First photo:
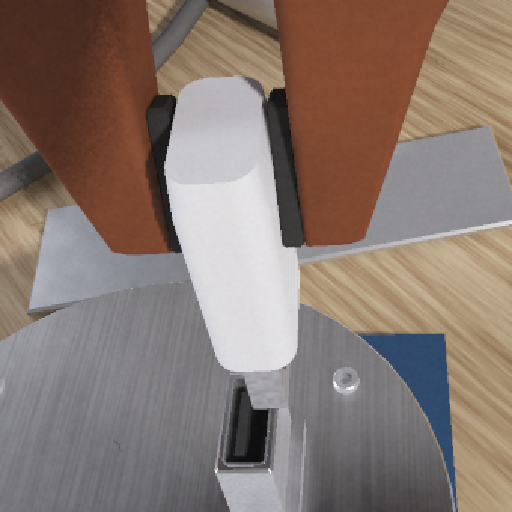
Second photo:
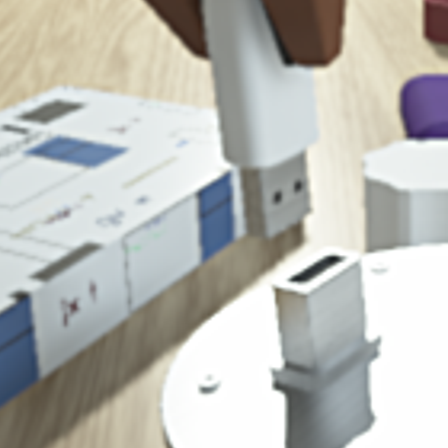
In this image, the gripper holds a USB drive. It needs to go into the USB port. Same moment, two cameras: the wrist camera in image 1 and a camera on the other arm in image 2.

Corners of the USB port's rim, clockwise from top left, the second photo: [279, 281], [328, 251], [353, 256], [305, 287]
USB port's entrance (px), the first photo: [248, 419]
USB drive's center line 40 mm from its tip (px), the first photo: [219, 141]
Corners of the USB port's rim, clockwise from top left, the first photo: [235, 379], [271, 378], [263, 463], [224, 463]
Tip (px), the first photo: [273, 368]
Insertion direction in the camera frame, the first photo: [0.08, 0.69, 0.72]
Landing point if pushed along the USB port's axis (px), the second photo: [285, 271]
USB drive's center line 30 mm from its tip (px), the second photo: [259, 38]

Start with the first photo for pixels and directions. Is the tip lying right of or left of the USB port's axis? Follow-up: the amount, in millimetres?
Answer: Right, 4.8 mm

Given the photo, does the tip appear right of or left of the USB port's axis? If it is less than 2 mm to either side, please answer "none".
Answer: Right
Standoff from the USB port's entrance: 8.1 mm
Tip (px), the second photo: [280, 224]

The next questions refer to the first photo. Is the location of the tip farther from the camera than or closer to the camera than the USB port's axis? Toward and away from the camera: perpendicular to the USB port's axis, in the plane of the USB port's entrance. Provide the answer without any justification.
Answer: Farther
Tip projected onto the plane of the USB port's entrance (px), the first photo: [280, 400]
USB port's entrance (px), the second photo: [317, 269]
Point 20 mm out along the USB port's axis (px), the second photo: [304, 149]
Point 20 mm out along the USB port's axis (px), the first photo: [223, 333]
